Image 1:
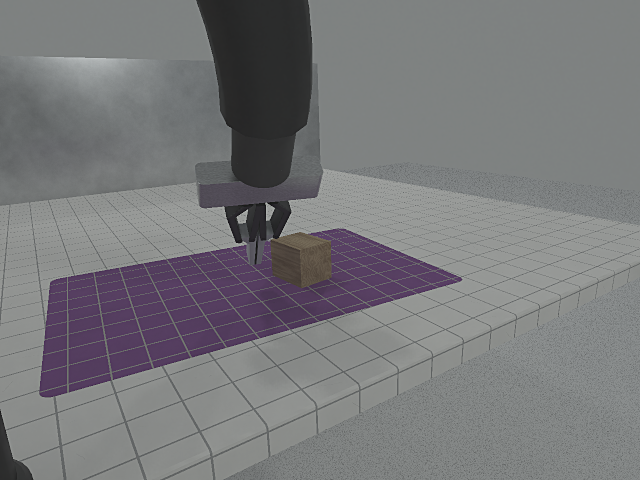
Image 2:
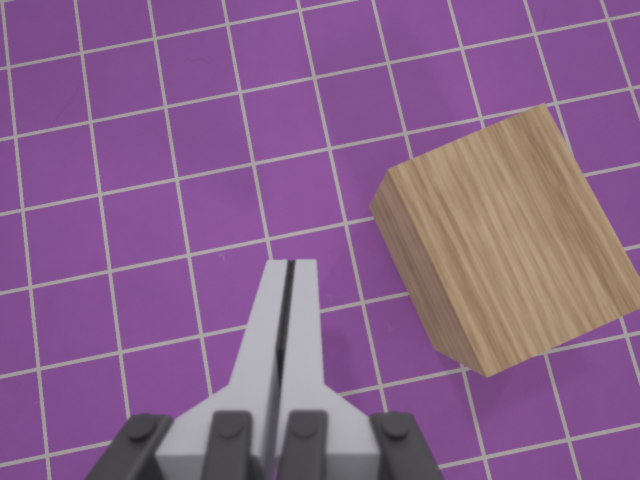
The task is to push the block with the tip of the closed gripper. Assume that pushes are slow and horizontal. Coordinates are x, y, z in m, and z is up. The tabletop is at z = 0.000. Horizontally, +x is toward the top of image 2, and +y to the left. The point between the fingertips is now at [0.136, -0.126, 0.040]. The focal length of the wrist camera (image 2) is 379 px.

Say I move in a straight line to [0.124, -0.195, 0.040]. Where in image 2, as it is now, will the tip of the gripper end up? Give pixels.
[519, 327]

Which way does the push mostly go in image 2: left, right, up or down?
right

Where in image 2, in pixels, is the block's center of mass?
[480, 244]

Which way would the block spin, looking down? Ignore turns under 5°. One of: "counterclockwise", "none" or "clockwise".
counterclockwise
